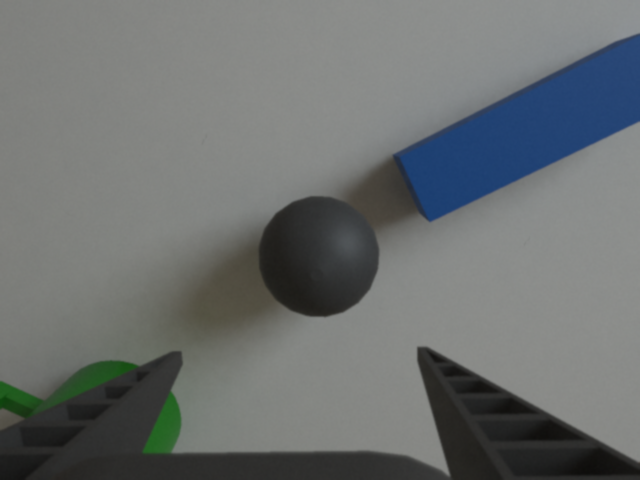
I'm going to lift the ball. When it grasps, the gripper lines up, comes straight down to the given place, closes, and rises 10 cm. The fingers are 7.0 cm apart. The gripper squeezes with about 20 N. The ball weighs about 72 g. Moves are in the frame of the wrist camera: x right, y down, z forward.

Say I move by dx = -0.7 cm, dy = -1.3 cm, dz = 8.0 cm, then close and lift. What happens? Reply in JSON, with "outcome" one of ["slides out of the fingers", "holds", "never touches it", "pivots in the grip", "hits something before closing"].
{"outcome": "hits something before closing"}

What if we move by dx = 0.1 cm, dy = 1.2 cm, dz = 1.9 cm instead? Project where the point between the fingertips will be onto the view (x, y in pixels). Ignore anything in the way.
(304, 376)

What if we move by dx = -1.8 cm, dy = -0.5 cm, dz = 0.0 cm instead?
(239, 338)

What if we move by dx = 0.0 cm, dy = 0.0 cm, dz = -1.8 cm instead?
(295, 373)

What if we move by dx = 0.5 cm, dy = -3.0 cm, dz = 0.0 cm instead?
(314, 254)

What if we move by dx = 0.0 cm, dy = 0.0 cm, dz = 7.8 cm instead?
(306, 312)

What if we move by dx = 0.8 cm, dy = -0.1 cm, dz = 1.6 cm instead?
(324, 339)

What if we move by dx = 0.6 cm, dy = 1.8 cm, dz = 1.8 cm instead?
(319, 393)
